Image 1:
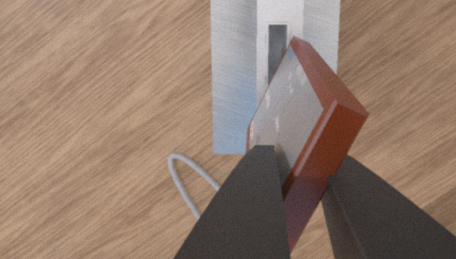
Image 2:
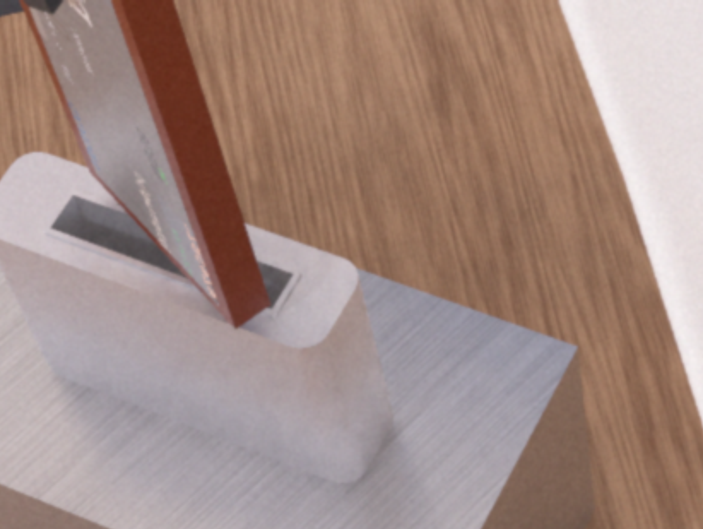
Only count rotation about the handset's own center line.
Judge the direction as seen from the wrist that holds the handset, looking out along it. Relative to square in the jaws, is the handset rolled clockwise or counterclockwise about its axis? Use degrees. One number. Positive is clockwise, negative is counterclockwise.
25

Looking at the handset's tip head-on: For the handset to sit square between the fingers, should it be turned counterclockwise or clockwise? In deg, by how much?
Clockwise, 25 degrees

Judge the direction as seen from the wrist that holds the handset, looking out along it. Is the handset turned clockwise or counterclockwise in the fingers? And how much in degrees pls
Clockwise, 25 degrees

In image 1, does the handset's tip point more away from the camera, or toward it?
Away

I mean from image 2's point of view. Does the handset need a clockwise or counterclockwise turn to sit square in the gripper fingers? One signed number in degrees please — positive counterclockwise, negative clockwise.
25
